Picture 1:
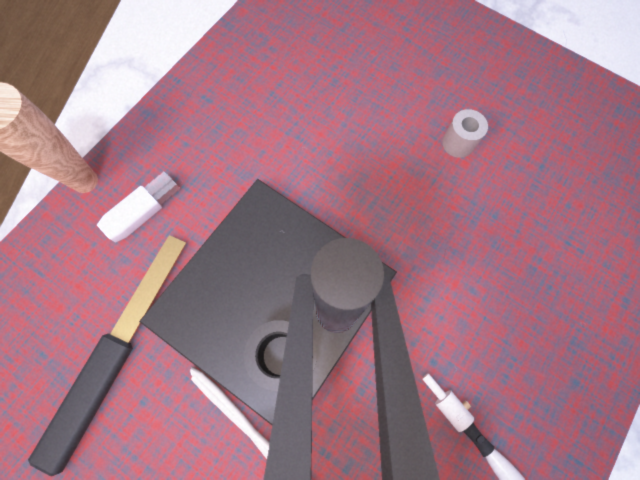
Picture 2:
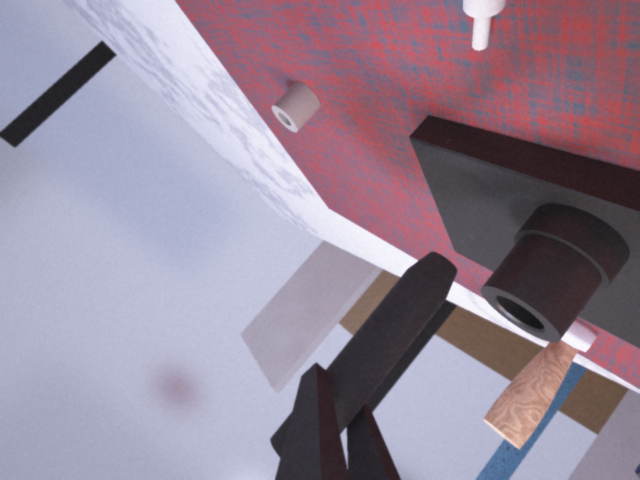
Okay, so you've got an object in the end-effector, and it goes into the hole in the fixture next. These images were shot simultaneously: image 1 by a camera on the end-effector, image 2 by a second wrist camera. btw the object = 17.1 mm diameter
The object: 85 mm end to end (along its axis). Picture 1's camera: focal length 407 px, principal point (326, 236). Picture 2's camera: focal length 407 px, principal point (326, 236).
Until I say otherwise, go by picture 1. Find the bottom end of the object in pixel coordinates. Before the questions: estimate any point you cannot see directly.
(336, 314)

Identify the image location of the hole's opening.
(277, 354)

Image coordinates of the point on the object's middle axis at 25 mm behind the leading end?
(338, 306)

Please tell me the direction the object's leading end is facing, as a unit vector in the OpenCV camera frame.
[-0.01, 0.30, 0.95]

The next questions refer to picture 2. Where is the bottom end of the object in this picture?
(443, 261)

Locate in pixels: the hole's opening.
(518, 314)

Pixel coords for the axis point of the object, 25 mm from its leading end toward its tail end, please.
(401, 315)

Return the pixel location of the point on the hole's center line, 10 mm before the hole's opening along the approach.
(500, 337)

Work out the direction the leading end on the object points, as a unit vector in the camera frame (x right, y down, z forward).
[0.65, -0.75, 0.15]

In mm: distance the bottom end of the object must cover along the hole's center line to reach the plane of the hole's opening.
0.2 mm

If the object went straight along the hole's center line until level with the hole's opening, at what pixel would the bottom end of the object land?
(444, 261)

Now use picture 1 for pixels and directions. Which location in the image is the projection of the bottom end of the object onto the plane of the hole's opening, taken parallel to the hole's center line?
(336, 314)

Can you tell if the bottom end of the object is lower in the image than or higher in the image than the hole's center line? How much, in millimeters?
16.7 mm higher

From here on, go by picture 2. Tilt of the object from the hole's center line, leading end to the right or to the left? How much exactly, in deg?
1° left
